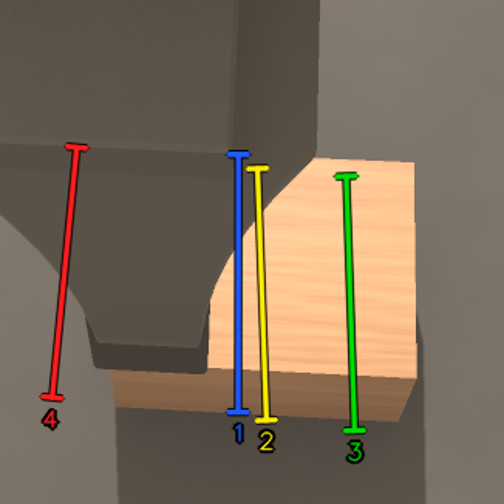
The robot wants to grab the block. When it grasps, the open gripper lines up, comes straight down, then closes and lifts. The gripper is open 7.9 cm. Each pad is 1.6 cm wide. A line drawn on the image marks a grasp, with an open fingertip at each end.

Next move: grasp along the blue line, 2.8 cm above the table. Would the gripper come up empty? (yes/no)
no
